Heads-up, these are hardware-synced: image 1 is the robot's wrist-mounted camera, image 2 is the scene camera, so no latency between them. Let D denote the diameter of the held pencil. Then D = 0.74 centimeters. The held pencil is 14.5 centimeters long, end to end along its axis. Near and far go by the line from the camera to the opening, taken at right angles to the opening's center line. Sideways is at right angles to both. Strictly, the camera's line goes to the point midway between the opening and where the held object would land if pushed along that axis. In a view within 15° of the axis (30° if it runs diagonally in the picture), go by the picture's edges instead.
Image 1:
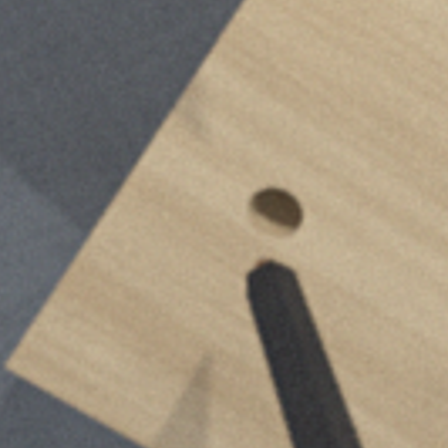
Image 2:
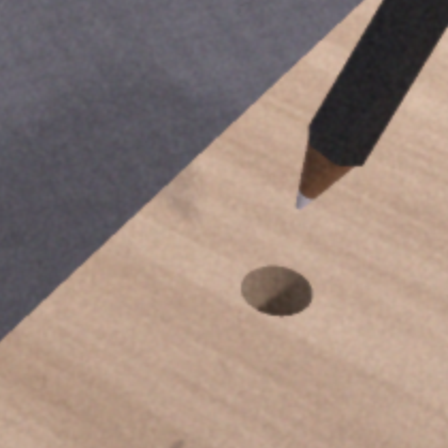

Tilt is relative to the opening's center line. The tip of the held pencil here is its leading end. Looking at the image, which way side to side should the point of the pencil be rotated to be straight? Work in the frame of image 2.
Right

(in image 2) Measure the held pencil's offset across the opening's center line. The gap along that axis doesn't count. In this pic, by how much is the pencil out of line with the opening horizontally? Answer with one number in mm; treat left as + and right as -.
-1.1 mm

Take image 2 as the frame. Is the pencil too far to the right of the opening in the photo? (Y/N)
Y

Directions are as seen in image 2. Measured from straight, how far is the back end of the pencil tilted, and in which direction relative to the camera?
8.2°, away from the camera

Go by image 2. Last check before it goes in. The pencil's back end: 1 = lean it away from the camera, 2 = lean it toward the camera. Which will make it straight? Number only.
2

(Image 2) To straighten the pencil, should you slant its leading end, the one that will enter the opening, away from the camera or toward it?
away
